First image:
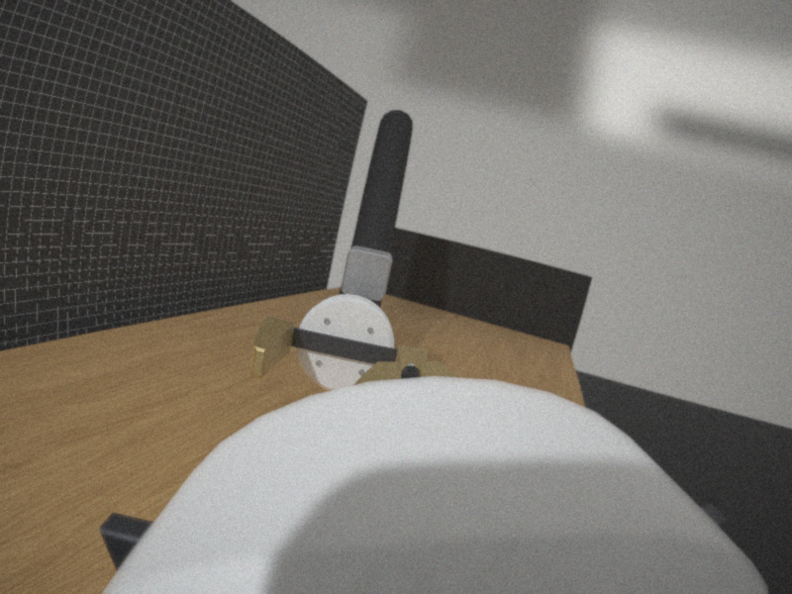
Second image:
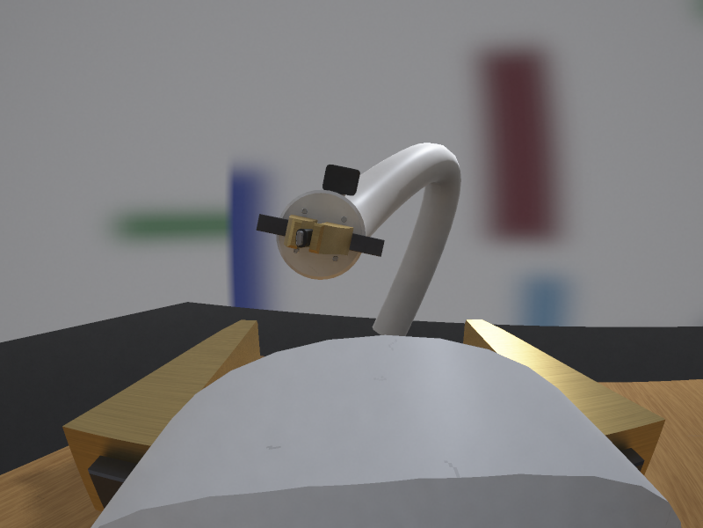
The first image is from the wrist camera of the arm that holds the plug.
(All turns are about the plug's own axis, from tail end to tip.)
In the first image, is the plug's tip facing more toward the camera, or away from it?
Away
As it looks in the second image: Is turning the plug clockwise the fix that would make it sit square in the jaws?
Yes
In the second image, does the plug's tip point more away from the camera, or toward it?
Toward
